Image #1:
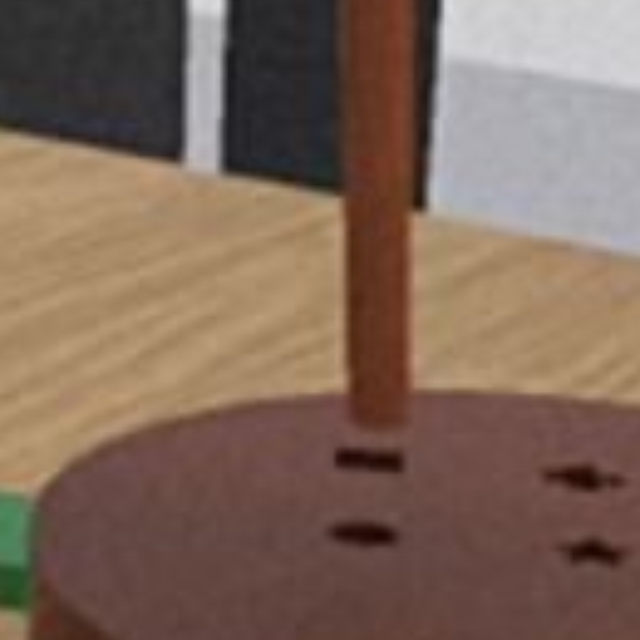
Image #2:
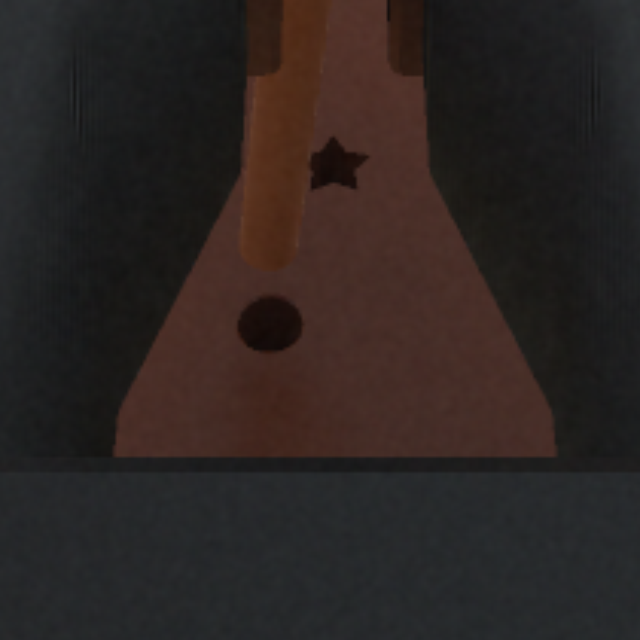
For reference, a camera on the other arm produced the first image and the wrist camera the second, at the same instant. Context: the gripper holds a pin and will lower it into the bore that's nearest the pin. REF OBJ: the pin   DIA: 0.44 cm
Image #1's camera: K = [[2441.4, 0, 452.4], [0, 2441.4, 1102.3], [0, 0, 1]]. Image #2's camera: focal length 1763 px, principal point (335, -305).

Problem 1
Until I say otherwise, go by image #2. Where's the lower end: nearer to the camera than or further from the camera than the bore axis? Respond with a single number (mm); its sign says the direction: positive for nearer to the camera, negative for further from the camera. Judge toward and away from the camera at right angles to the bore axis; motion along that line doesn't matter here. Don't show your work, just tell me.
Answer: -0.5

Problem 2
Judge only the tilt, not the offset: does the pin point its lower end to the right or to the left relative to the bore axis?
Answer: Left

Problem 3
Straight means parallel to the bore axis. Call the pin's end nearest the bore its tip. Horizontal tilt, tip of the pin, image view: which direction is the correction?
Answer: Right

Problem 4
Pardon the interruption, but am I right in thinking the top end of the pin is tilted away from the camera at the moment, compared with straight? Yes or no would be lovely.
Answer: No
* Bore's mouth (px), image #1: (363, 533)
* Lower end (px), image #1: (378, 417)
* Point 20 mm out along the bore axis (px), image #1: (383, 243)
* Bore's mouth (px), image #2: (270, 322)
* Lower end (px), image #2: (268, 245)
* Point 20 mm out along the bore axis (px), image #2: (264, 139)
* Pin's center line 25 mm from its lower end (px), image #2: (294, 24)
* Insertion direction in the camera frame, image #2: [0.00, 0.84, 0.54]
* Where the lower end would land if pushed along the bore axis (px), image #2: (270, 317)
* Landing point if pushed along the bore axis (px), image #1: (370, 533)
